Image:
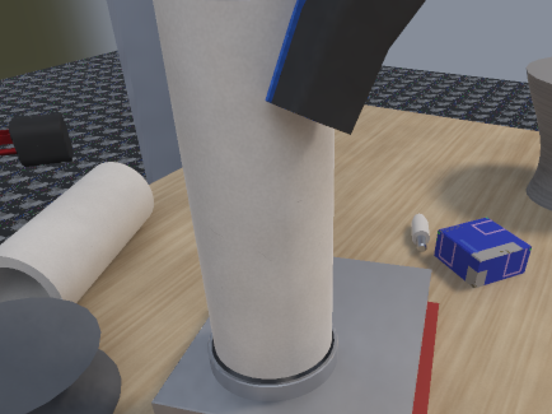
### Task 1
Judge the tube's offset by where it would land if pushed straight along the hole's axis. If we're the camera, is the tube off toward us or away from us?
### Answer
toward us
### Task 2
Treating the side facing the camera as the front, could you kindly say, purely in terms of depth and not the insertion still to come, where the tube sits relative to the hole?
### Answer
In front of it
